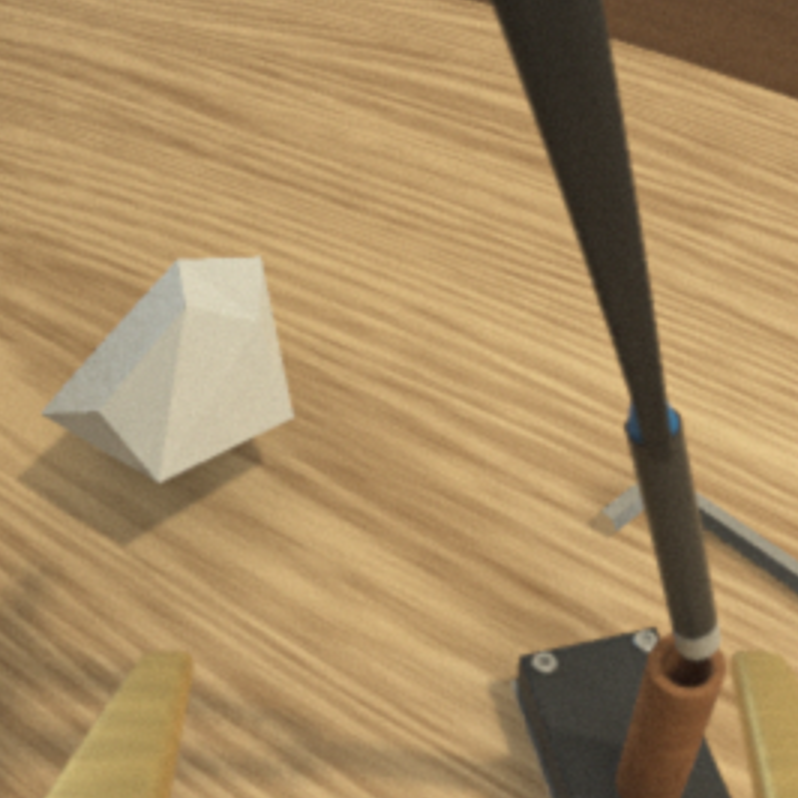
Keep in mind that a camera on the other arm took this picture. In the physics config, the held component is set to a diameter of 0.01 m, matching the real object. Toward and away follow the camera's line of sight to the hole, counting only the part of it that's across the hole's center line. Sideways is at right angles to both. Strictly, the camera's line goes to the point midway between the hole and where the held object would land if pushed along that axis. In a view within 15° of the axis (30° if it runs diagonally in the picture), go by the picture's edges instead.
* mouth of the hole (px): (687, 664)
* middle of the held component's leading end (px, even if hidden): (698, 642)
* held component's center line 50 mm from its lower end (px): (667, 492)
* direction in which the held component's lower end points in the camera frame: [0.28, 0.56, 0.78]
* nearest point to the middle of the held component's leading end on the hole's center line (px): (694, 641)
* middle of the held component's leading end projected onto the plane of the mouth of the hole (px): (691, 664)

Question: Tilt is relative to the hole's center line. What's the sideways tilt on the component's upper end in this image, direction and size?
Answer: Left, 15°

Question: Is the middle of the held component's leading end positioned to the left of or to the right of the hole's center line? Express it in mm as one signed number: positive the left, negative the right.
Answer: -0.9

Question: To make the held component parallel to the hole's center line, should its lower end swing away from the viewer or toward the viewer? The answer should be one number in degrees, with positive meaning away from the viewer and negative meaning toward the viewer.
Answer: -8

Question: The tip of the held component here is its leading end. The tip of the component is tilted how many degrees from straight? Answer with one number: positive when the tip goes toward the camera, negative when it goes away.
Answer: -8°
